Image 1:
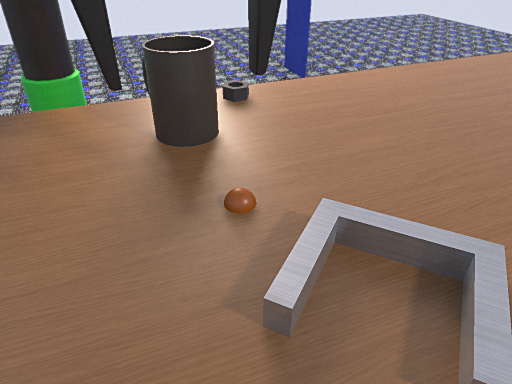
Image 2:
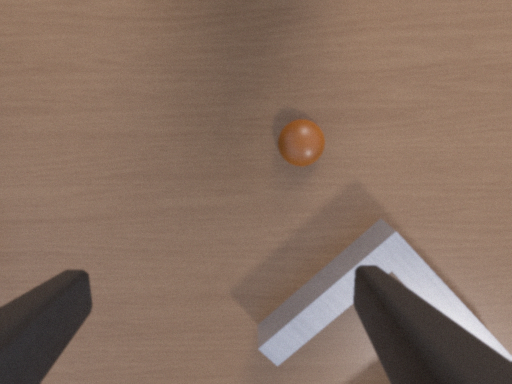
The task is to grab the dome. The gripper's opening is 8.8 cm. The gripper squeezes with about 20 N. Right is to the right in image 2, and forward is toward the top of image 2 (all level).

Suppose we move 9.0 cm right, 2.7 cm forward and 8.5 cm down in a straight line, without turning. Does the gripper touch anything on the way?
No.
